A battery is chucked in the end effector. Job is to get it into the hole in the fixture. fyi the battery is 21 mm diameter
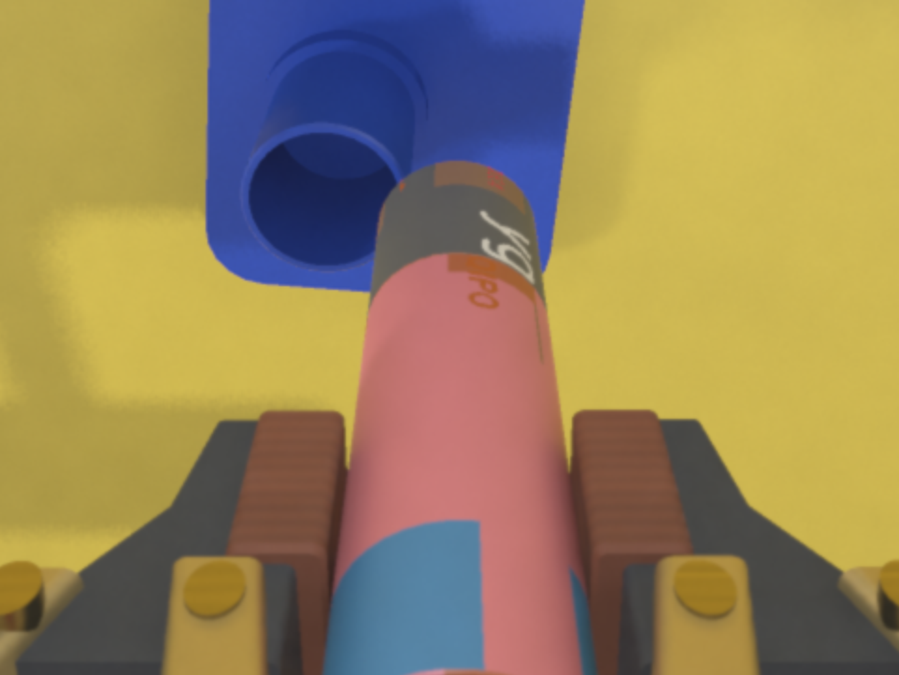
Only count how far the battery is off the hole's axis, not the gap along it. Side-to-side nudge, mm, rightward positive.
-18.5 mm
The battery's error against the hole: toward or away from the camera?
Toward
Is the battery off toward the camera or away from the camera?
toward the camera
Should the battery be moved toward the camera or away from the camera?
away from the camera
